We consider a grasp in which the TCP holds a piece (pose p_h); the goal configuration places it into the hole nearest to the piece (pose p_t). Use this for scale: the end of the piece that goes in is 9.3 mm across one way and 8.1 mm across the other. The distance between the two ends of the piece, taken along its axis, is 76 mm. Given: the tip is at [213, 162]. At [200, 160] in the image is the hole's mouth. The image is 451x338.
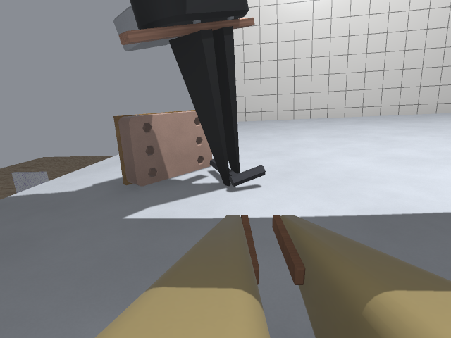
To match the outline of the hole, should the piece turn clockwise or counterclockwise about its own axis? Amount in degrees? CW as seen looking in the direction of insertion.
Hard to tell from this view: somewhere between 42° clockwise and 4° clockwise. A closer look or another angle would help.
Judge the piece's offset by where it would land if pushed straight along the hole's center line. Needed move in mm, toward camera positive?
4.6 mm
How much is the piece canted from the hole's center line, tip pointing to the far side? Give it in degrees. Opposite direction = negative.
28
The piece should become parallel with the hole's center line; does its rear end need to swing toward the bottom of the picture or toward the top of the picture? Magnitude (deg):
9° up
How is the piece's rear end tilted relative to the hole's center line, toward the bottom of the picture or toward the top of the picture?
down
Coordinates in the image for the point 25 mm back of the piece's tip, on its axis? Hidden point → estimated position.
[220, 167]
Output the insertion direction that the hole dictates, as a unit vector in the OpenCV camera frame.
[-0.74, -0.12, 0.67]
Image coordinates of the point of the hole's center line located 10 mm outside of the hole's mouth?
[207, 161]
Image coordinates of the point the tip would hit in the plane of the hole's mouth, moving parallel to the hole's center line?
[203, 161]
